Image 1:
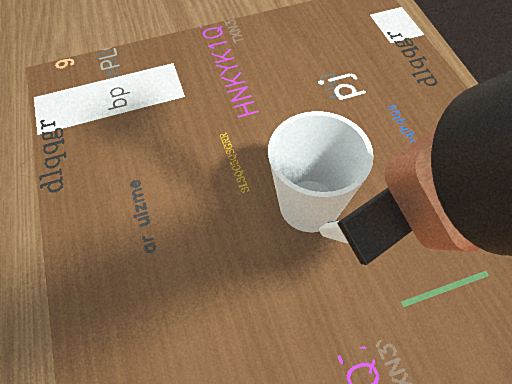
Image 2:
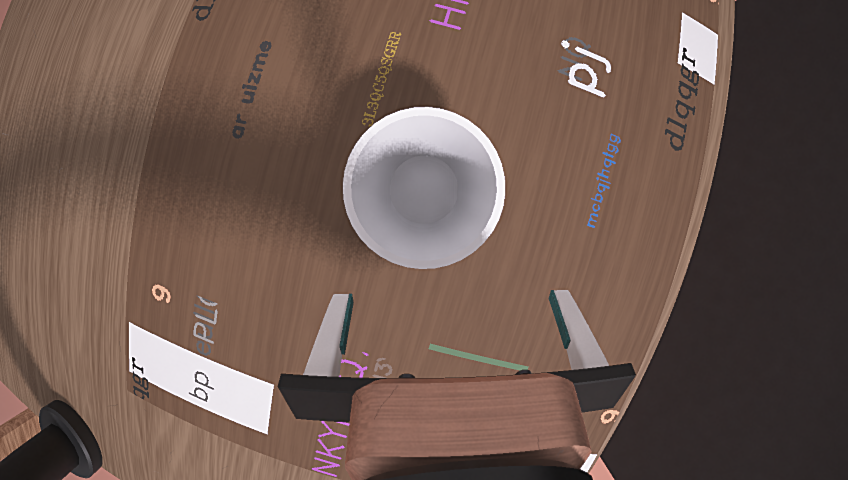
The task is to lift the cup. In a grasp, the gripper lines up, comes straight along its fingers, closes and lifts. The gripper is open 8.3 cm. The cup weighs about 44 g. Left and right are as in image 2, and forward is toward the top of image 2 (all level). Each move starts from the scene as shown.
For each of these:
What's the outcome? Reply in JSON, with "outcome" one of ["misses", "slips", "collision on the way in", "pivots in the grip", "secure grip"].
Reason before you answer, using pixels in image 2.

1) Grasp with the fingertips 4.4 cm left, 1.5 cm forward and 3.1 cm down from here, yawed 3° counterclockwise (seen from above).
Open fingertips: (278, 254) and (442, 244)
Their height above the table: 4.4 cm
Way in: a finger hits the cup at (444, 252).
Answer: {"outcome": "collision on the way in"}

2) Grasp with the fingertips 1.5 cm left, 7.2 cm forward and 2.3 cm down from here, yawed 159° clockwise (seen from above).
Open fingertips: (333, 163) and (499, 98)
Their height above the table: 5.2 cm
Way in: clear.
The fingers overlap it by 1.7 cm from their tips.
They meet a corner or a slope.
That's too steep for friction to hold.
Answer: {"outcome": "slips"}

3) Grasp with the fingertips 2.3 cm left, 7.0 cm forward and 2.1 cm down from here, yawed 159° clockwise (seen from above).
Open fingertips: (316, 167) and (484, 100)
Their height above the table: 5.4 cm
Way in: clear.
The fingers overlap it by 1.4 cm from their tips.
They meet a corner or a slope.
That's too steep for friction to hold.
Answer: {"outcome": "slips"}

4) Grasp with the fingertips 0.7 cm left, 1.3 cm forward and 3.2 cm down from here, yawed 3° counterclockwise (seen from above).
Open fingertips: (350, 260) and (518, 249)
Their height above the table: 4.3 cm
Way in: clear.
Between the pads: nothing. They close 0.1 cm to the side of it.
Answer: {"outcome": "misses"}

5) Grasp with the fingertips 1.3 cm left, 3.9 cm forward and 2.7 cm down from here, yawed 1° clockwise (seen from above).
Open fingertips: (334, 201) and (508, 201)
Their height above the table: 4.8 cm
Way in: clear.
The fingers overlap it by 2.9 cm from their tips.
Width at the pads: 5.9 cm
Once gripped, the pads press on it about 15° from head-on.
Weight: about 44 g
Center of mass: (424, 188)
The pads can hold that.
Answer: {"outcome": "secure grip"}
